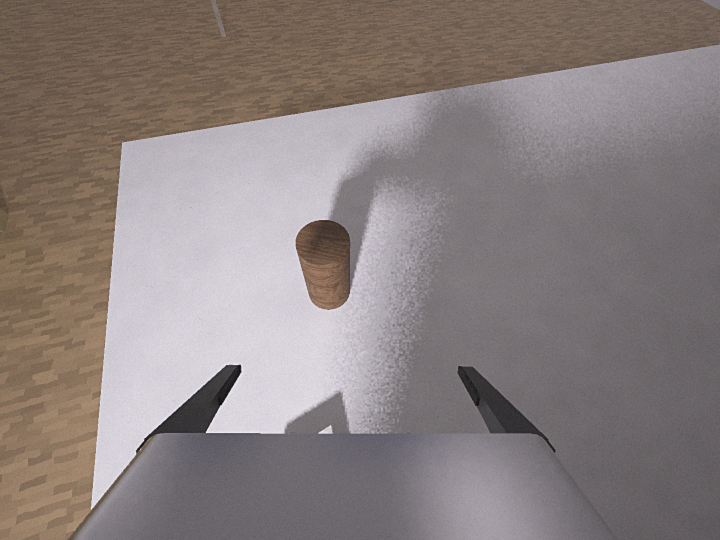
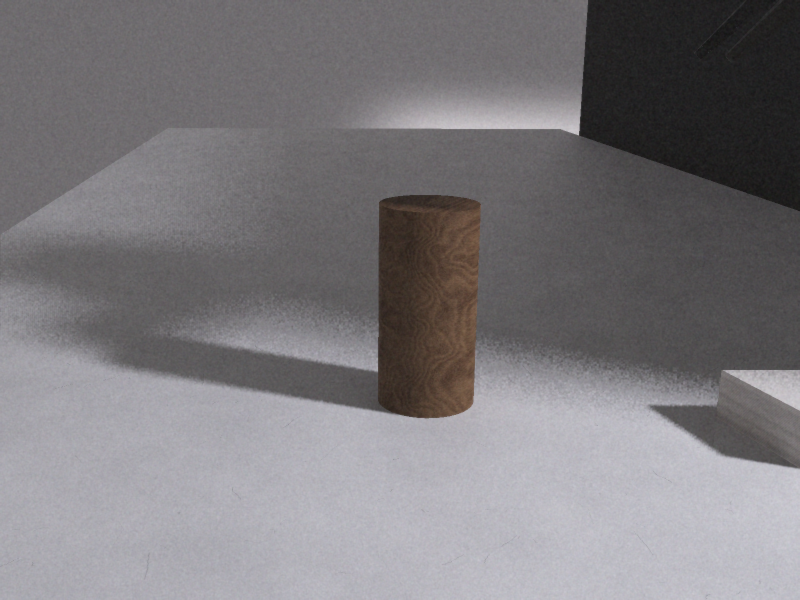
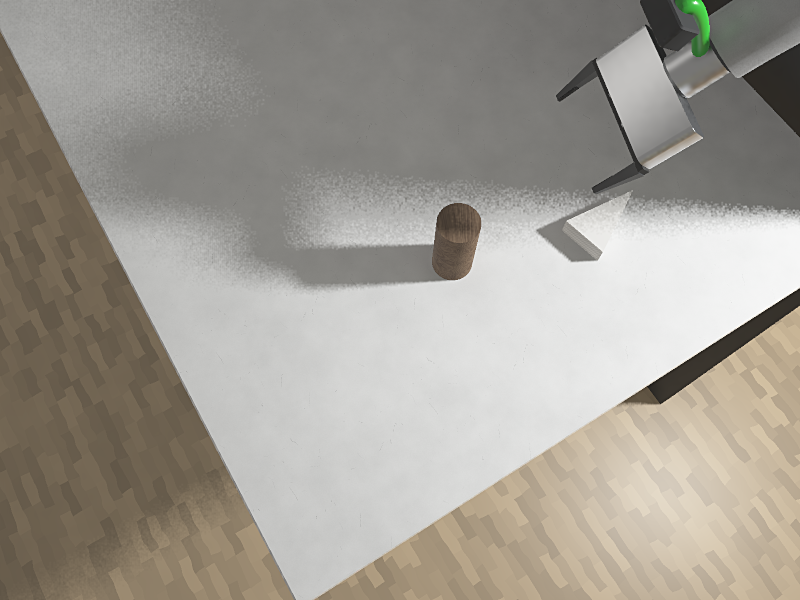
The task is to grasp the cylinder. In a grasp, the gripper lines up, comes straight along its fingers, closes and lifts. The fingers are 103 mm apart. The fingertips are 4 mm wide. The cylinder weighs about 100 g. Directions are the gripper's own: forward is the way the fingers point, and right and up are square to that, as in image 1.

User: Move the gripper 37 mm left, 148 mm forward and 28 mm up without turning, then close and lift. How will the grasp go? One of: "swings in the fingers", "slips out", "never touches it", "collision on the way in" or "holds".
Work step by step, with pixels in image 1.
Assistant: Open fingertips: (256, 247) and (368, 249)
Their height above the table: 78 mm
Way in: clear.
The fingers overlap it by 29 mm from their tips.
Width at the pads: 47 mm
Once gripped, the pads press on it about 10° from head-on.
Weight: about 100 g
Center of mass: (326, 269)
The pads can hold that.
Answer: holds
